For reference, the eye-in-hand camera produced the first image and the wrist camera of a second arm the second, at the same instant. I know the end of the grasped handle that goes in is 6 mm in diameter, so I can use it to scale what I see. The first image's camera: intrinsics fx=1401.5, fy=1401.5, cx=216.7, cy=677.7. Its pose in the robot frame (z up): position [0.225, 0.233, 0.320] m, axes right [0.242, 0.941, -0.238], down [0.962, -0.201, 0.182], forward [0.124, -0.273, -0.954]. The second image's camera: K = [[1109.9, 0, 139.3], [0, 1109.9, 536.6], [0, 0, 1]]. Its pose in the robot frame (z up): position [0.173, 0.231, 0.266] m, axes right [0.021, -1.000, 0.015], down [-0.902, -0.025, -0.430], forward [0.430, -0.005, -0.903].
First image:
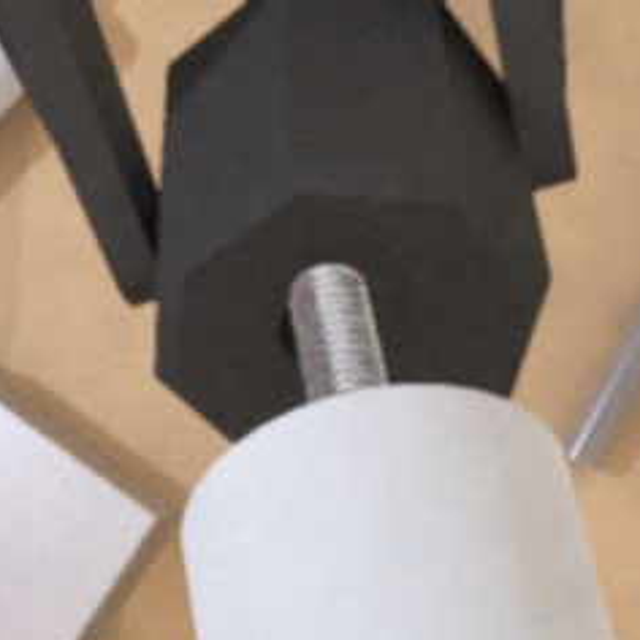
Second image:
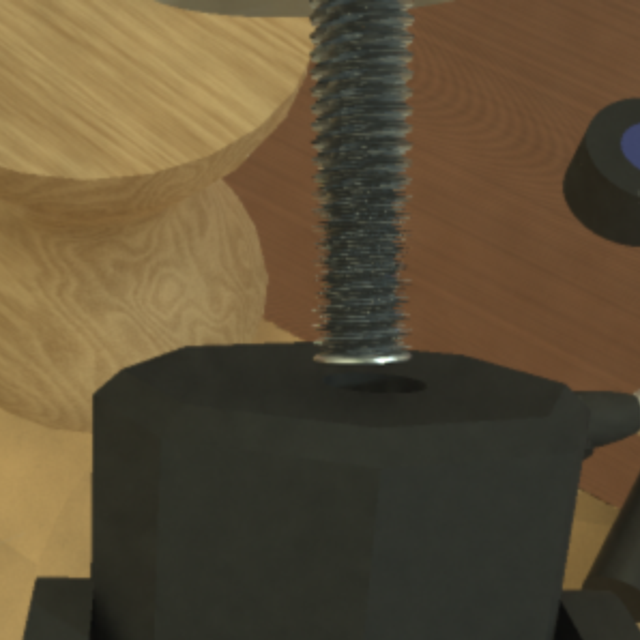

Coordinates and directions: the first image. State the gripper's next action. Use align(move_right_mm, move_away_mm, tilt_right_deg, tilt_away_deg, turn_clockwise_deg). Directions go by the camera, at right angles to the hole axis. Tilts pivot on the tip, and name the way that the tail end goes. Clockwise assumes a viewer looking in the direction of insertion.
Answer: align(-0.8, 6.0, -5, -5, 0)
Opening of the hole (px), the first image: (319, 332)
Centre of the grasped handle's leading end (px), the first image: (326, 291)
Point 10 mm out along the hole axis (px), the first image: (325, 419)
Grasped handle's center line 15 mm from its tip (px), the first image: (357, 440)
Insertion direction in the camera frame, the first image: [-0.01, -0.81, 0.58]
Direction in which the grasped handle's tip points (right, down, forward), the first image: [-0.11, -0.85, 0.52]
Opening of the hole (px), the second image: (374, 382)
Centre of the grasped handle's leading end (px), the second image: (361, 361)
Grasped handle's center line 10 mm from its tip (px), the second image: (361, 189)
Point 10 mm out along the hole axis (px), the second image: (389, 225)
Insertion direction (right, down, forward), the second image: [-0.03, 0.94, 0.33]
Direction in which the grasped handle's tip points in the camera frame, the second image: [0.05, 0.97, 0.22]
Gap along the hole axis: 2.4 mm
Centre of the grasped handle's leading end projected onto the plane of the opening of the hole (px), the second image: (358, 399)
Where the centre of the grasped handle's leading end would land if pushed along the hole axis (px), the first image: (324, 271)
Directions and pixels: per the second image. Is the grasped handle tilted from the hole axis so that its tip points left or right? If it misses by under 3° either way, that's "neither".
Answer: Right
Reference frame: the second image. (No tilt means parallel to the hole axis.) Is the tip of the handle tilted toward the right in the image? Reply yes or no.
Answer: yes
